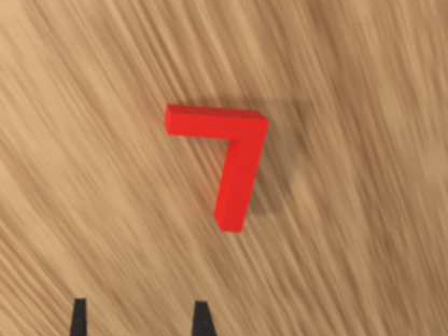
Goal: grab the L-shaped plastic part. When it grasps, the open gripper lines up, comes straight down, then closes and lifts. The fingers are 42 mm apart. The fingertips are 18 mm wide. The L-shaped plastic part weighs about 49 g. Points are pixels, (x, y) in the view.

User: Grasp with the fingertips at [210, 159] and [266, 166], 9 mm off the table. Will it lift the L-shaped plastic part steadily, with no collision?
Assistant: Yes
